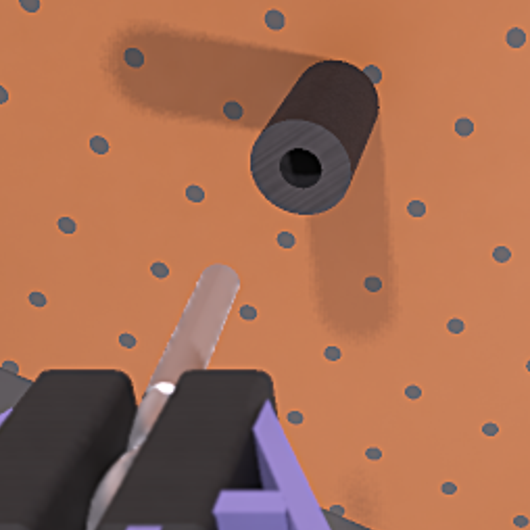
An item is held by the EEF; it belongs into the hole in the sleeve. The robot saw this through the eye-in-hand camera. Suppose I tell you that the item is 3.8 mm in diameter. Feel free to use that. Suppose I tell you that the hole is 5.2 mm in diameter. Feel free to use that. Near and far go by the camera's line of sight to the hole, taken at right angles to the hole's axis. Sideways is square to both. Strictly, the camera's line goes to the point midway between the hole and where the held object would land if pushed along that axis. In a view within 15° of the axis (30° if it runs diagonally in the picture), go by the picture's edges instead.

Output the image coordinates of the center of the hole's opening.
x=300, y=168
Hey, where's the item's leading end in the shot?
x=221, y=279
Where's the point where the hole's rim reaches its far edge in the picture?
x=291, y=185
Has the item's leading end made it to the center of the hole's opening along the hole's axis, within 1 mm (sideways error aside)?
no
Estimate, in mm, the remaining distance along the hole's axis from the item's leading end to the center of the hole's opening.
27.4 mm
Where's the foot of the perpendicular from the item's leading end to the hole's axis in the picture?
x=246, y=267
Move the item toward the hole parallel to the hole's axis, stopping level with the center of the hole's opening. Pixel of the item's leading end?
x=279, y=178
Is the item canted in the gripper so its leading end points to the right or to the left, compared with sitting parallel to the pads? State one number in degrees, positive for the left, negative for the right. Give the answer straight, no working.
+4
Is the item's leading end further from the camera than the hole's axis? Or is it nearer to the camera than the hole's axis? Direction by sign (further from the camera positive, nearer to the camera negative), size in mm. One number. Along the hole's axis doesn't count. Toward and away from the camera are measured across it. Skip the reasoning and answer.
+2.6
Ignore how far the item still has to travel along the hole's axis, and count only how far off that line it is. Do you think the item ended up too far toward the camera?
No
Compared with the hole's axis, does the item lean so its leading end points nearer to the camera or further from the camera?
further
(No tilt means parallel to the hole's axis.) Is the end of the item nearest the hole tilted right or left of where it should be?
left
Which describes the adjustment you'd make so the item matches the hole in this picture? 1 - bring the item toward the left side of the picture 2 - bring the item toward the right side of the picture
2
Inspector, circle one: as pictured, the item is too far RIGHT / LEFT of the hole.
Left
